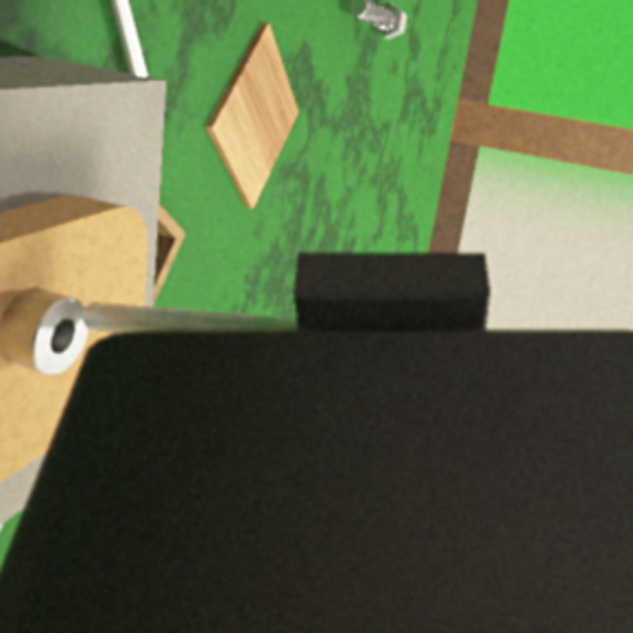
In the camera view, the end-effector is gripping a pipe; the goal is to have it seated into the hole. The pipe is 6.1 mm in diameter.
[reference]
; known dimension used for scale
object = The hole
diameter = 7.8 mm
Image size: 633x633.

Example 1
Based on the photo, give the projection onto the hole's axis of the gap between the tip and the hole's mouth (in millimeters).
2.4 mm
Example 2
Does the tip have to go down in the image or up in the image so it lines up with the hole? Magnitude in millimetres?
Down, 5.6 mm
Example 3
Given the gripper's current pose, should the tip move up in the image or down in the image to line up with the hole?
Down
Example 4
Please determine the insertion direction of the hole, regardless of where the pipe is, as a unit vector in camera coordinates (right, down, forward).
[-0.94, -0.22, 0.25]
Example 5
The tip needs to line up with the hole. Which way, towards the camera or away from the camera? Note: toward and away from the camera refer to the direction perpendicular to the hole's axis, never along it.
Towards
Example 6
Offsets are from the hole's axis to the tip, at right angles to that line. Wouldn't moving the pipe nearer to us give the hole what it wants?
Yes
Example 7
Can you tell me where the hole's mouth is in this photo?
(63, 336)
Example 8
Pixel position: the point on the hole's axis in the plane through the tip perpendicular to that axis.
(73, 339)
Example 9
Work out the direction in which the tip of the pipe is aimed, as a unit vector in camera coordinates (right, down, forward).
[-0.94, -0.04, 0.35]
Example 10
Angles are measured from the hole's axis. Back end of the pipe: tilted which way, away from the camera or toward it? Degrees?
Toward the camera, 8.2°
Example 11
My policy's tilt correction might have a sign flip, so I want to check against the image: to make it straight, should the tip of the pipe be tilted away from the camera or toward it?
The tip should be tilted toward the camera.
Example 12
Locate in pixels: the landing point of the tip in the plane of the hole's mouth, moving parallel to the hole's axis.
(83, 313)
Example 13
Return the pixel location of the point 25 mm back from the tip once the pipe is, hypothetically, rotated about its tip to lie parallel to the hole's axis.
(199, 346)
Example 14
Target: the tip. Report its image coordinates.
(92, 316)
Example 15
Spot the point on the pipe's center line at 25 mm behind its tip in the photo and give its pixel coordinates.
(195, 325)
